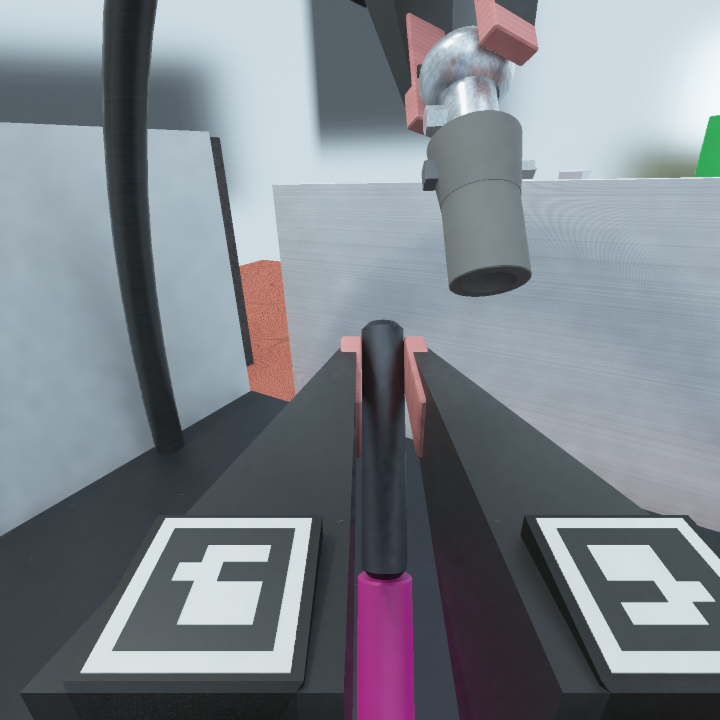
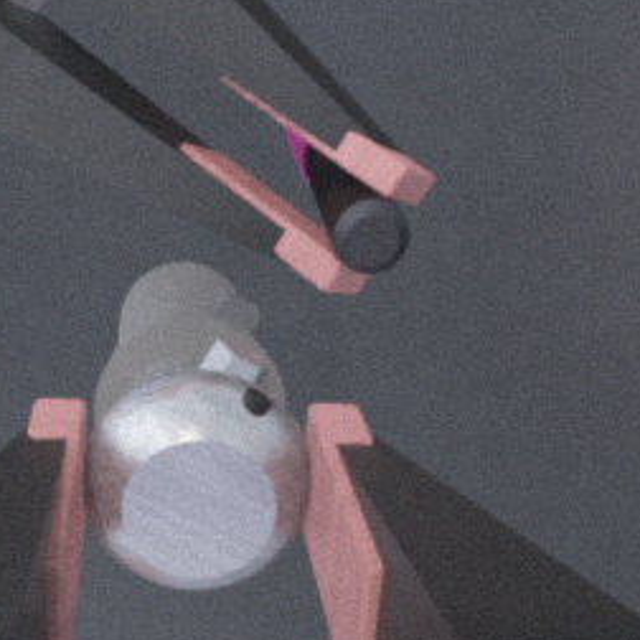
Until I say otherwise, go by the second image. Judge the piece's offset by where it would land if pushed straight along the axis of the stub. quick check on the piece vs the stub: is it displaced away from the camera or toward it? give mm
away from the camera, 5.6 mm
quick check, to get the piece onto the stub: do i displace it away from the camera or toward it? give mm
toward the camera, 5.6 mm
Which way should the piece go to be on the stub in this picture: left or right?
right
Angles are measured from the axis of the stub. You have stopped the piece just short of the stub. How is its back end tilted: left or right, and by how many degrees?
Right, 3°
